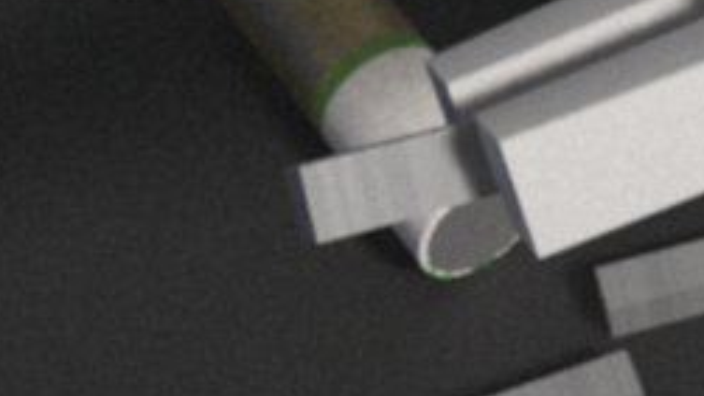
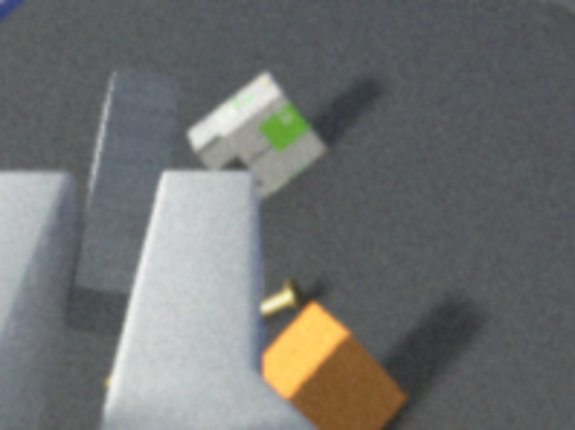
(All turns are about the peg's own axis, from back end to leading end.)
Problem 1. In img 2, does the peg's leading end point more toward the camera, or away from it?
away
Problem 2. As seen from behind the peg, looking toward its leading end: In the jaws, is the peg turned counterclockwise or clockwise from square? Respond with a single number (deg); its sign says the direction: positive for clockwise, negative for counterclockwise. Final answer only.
+19
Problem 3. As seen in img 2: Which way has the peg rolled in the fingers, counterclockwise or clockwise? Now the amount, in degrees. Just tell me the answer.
19 deg clockwise
